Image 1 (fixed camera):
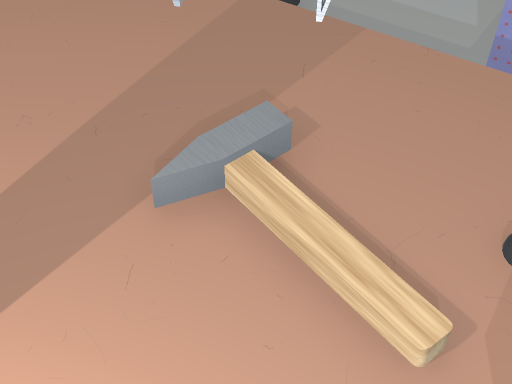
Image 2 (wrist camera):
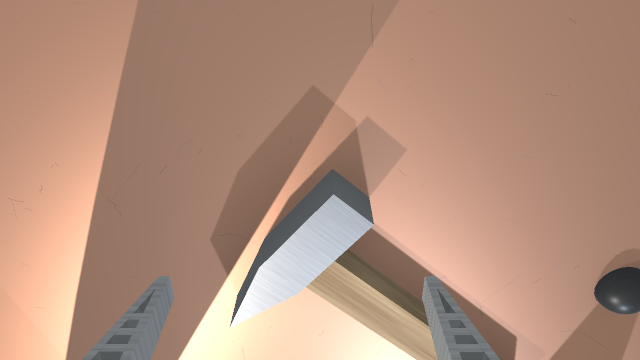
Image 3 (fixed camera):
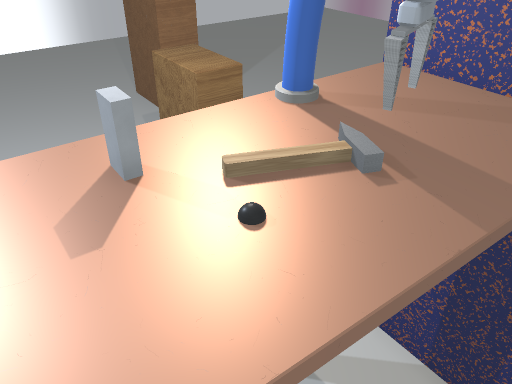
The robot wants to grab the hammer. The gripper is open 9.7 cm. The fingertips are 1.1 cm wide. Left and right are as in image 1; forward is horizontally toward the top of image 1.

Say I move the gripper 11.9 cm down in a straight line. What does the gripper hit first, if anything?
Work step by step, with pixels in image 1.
Path of the gripper's tip: (248, 9) to (248, 133)
Height above the table: 10.8 cm to -1.0 cm
After 11.0 cm, a finger hits the table at (311, 127).
Answer: The table
